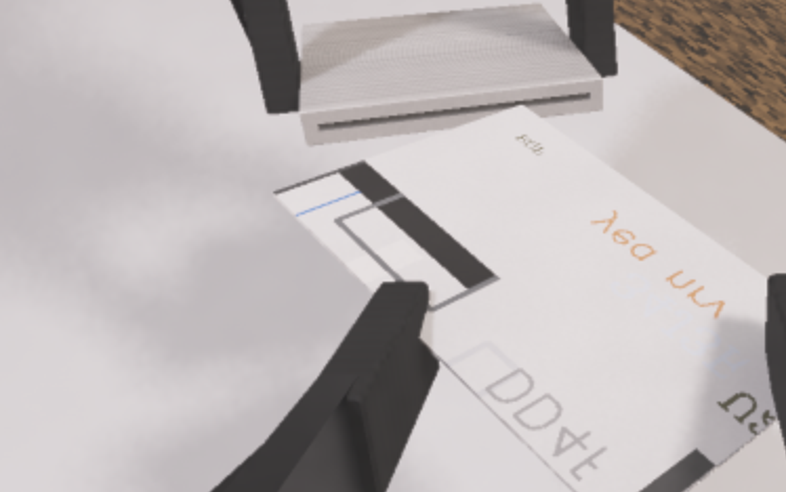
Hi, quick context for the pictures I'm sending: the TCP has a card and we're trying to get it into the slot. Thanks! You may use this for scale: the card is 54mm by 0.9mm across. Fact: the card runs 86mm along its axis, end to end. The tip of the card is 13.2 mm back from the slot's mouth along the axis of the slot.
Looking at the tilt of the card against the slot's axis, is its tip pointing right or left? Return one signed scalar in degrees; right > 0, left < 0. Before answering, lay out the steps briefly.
Tip at (408, 145)
50 mm back along its center line: (588, 293)
If it were straight, that would be at (439, 282)
The difference has a component of 142.3 px right
At about 6.68 px/mm, that's 142.3 / 6.68 = 21.3 mm
Its rear end leans asin(21.3 / 50) = 25° that way, so its tip points left
Answer: -25
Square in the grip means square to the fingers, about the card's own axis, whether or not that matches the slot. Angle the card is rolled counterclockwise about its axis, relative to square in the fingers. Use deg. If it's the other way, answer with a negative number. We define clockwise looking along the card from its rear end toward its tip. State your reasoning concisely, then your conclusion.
Across its tip, its midline runs from (279, 190) to (515, 107)
Square in the fingers, that would run from (288, 218) to (514, 81)
So it's rolled about 14° clockwise
Answer: -14
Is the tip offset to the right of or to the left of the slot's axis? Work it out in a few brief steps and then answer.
Tip at (408, 145), slot at (459, 111)
Gap along the axis ≈ 13.2 mm
Pushed straight in, it lands at (402, 120)
Its miss has a component of 56.5 px left
Scale that way ≈ 5.06 px/mm
Offset = 56.5 / 5.06 = 11.2 mm
Answer: Left
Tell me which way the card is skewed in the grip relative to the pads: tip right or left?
Left
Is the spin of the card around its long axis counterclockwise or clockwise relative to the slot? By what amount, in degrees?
3° clockwise
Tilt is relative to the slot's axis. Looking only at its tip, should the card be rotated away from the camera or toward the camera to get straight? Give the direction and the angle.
Away from the camera, 18°
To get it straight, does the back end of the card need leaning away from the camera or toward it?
Toward the camera
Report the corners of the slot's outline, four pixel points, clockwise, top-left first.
(322, 123), (586, 93), (586, 99), (323, 131)
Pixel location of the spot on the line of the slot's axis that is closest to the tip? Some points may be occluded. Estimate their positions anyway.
(468, 136)
